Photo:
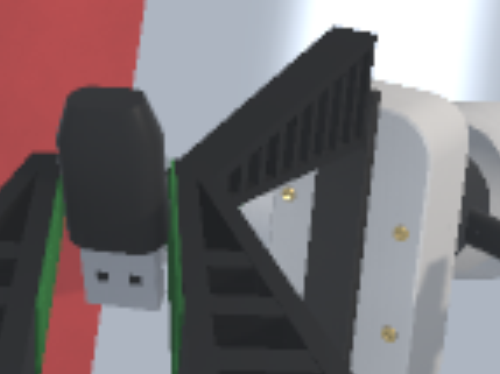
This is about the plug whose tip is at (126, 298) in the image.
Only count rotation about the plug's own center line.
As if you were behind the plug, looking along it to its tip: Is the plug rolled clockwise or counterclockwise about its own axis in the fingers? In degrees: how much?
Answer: clockwise, 15°
